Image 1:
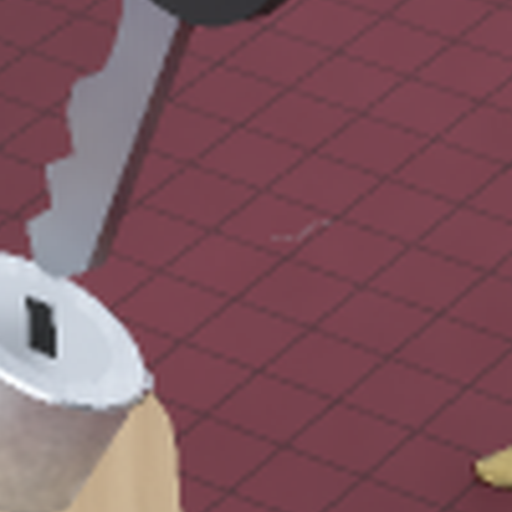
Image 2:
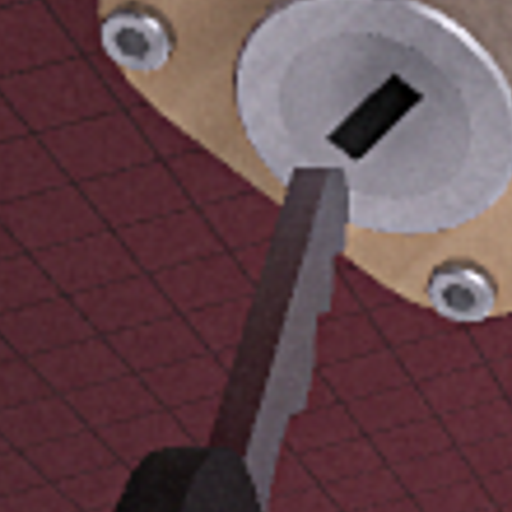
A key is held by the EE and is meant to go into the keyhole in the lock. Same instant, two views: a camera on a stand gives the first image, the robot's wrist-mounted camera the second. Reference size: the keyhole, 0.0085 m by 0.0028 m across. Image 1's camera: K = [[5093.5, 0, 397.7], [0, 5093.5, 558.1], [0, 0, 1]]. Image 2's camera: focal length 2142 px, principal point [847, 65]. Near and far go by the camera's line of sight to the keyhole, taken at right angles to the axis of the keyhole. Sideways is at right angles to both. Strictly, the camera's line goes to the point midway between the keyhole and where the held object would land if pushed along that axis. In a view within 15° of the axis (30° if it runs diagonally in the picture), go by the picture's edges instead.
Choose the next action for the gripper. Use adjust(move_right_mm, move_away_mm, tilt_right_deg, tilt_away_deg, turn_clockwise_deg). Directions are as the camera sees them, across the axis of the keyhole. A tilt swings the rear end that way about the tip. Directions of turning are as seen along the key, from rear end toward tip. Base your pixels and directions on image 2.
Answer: adjust(0.4, -4.2, -10, -1, 42)
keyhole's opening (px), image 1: [41, 327]
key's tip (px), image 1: [53, 269]
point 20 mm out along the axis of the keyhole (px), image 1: [148, 154]
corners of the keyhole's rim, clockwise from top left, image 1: [25, 295], [53, 306], [56, 360], [28, 348]
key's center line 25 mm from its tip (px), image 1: [139, 35]
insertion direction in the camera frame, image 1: [-0.50, 0.72, 0.48]
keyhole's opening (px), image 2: [374, 117]
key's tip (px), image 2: [329, 182]
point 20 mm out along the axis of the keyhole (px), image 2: [269, 291]
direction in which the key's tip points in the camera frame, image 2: [0.01, -0.63, 0.78]
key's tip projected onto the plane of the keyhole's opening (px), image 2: [346, 153]
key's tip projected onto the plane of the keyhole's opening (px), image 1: [35, 299]

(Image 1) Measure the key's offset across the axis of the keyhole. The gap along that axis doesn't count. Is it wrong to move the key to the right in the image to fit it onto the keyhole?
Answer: No

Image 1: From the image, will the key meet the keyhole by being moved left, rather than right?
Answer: No

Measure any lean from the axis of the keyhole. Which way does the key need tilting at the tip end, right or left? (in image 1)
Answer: Left

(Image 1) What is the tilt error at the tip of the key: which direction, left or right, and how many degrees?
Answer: Right, 10°
